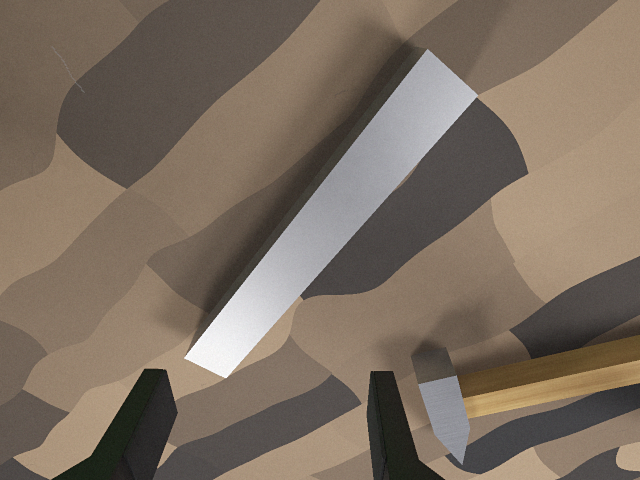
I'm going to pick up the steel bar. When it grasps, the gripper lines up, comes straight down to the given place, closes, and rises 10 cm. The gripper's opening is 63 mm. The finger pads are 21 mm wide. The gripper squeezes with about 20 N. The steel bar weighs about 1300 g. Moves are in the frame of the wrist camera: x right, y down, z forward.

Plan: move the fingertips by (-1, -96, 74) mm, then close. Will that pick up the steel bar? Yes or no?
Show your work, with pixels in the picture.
Open fingertips: (226, 147) and (348, 148)
Their height above the table: 7 mm
Way in: a finger hits the steel bar at (351, 145).
Answer: No
